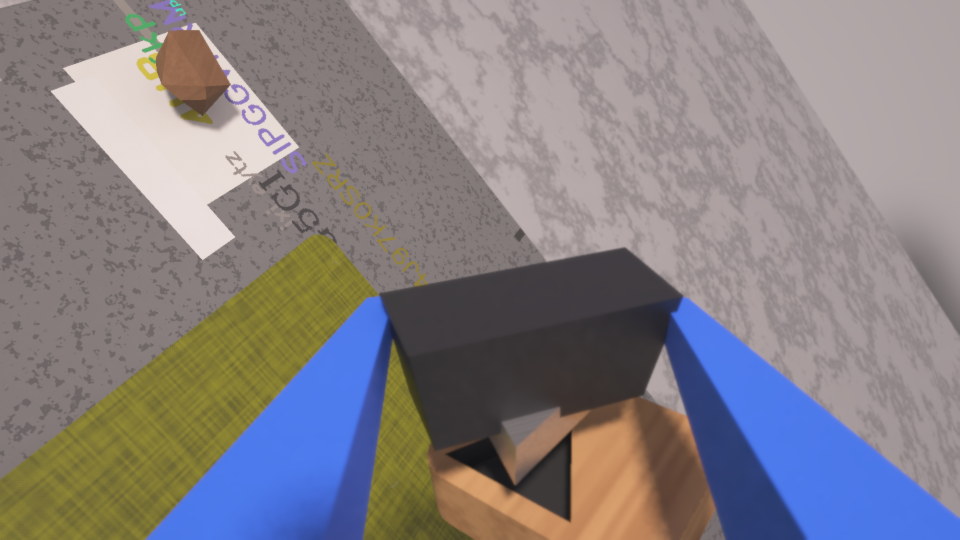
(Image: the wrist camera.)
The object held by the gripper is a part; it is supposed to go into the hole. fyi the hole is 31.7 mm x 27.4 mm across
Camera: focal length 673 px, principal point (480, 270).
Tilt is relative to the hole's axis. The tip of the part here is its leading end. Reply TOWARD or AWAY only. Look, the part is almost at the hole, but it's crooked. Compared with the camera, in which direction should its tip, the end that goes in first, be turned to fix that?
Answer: AWAY
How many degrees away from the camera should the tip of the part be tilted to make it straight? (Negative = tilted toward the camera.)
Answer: 4°
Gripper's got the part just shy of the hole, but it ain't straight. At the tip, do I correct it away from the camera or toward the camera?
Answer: Away
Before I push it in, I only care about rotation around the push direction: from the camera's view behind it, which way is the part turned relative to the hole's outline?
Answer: Clockwise
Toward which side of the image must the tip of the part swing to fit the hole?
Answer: Right
